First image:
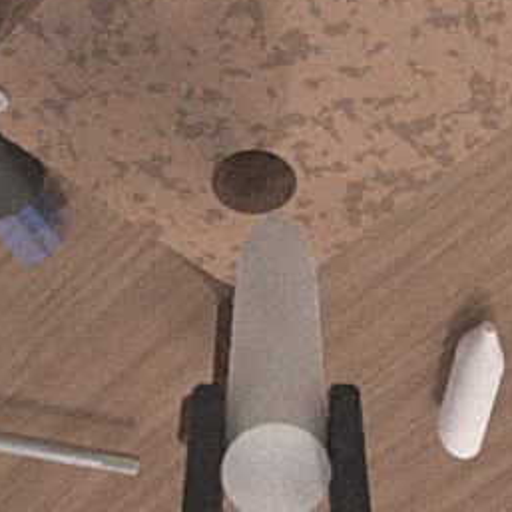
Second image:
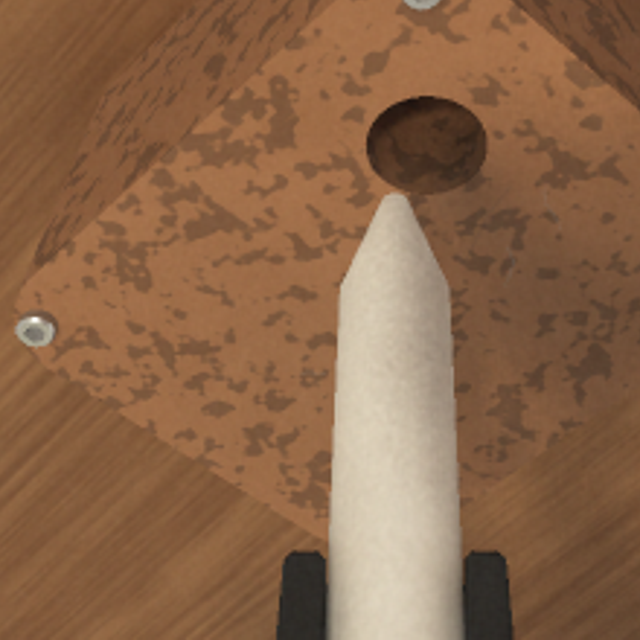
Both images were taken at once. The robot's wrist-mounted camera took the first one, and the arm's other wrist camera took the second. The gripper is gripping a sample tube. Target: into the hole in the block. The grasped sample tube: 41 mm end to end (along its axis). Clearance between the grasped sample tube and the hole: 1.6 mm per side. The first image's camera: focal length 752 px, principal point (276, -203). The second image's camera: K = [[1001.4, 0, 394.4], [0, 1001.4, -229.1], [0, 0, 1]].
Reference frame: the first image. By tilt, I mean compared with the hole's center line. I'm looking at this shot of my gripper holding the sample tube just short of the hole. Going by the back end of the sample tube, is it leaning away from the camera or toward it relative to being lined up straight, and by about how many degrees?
Toward the camera, 15°
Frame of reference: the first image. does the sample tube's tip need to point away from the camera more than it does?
no
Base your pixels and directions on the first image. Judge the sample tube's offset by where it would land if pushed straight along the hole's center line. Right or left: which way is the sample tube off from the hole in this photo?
It's off to the right.
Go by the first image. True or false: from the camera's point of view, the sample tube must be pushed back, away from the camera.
True
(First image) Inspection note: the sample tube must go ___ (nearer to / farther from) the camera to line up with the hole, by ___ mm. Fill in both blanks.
Farther from, 1.0 mm
